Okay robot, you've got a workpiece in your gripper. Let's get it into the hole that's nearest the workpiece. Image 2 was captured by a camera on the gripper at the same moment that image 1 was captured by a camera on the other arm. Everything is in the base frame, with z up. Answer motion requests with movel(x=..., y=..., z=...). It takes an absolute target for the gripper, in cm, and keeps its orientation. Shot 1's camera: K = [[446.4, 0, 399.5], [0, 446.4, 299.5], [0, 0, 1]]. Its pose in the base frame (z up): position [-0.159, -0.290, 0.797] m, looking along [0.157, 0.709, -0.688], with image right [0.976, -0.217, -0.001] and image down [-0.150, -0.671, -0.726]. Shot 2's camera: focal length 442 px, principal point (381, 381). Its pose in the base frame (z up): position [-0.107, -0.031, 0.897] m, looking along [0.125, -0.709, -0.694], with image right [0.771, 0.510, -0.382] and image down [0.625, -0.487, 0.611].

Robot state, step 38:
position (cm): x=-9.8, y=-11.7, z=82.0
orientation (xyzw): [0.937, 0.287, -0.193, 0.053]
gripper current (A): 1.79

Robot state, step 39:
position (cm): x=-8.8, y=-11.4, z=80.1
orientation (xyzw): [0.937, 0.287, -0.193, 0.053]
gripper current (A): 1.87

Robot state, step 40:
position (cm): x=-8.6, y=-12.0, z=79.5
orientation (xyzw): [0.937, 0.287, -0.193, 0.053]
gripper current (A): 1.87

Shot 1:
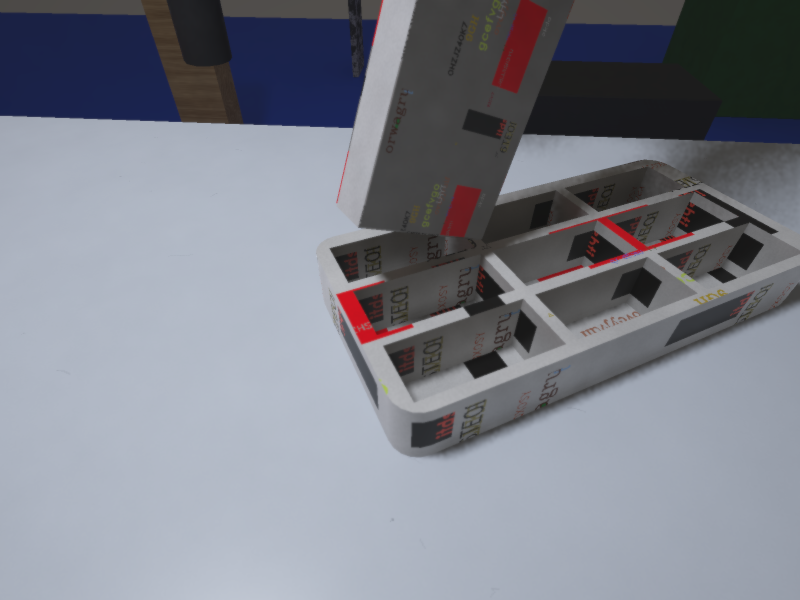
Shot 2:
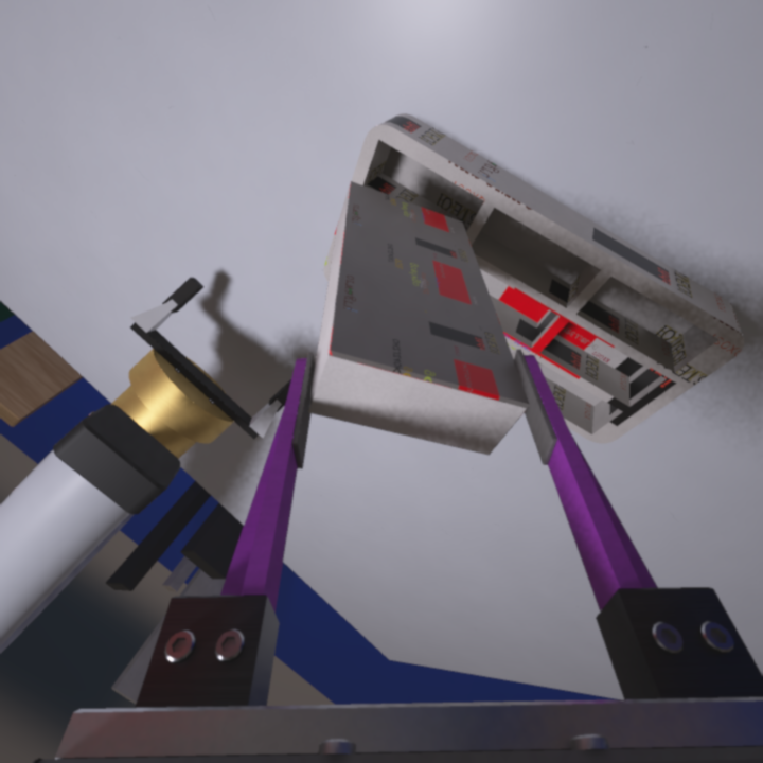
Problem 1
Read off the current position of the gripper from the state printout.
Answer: x=-8.6, y=-12.0, z=79.5

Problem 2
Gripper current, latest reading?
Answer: 1.87 A

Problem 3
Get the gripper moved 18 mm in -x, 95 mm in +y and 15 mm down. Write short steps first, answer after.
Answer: Now at x=-8.6, y=-12.0, z=79.5
Move by x=-1.8, y=9.5, z=-1.5
x: -8.6 - 1.8 = -10.4
y: -12.0 + 9.5 = -2.5
z: 79.5 - 1.5 = 78.0
Final answer: movel(x=-10.4, y=-2.5, z=78.0)

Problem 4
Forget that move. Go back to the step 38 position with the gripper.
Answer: movel(x=-9.8, y=-11.7, z=82.0)
